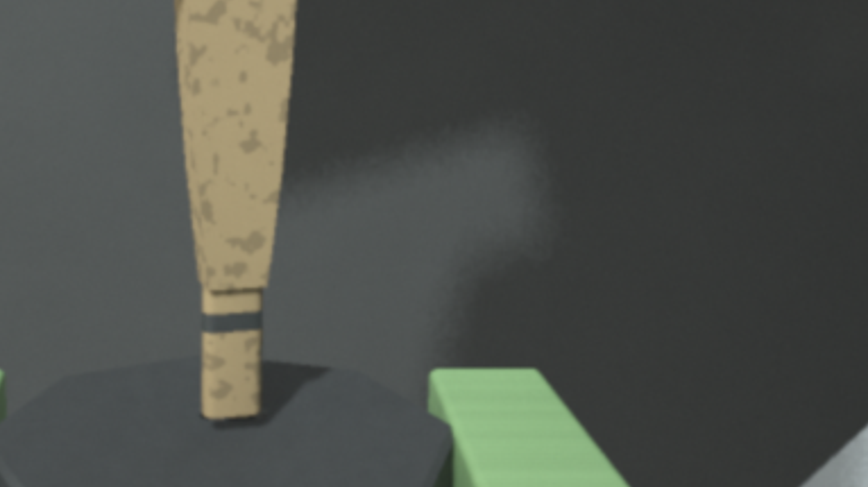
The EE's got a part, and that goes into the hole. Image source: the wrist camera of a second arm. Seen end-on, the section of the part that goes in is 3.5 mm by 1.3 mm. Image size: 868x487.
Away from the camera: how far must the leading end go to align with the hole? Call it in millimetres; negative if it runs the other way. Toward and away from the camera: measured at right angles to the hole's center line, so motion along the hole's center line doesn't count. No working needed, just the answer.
2.9
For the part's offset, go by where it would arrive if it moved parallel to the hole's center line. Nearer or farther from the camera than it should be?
nearer
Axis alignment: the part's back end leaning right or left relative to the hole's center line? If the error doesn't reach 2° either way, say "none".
none
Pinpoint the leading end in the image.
(232, 412)
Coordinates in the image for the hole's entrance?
(233, 413)
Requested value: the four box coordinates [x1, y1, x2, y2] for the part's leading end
[202, 406, 261, 418]
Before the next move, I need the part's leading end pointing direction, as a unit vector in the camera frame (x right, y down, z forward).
[0.00, 0.99, 0.15]
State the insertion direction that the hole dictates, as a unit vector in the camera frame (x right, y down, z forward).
[0.00, 0.99, 0.15]
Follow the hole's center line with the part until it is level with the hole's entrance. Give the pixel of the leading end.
(232, 432)
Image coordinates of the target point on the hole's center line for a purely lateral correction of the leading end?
(233, 394)
